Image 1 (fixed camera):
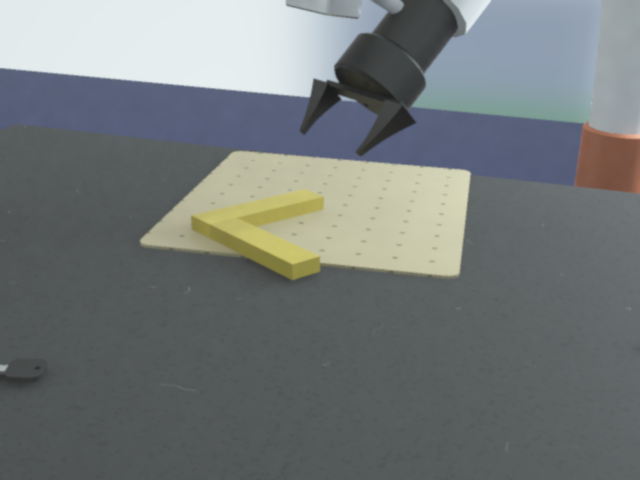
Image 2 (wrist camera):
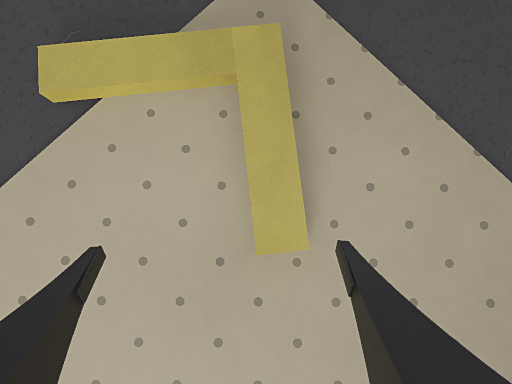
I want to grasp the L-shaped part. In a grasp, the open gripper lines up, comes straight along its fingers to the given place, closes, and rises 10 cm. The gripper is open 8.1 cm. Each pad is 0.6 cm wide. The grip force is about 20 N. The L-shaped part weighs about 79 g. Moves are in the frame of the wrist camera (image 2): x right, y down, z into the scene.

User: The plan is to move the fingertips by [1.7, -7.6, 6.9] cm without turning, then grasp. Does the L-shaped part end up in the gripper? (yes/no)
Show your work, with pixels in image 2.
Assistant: Open fingertips: [193, 93] and [335, 91]
Their height above the table: 1.0 cm
Way in: clear.
The fingers overlap it by 0.7 cm from their tips.
Width at the pads: 2.8 cm
Once gripped, the pads press on it about 5° from head-on.
Weight: about 79 g
Center of mass: [208, 103]
The pads can hold that.
Answer: yes
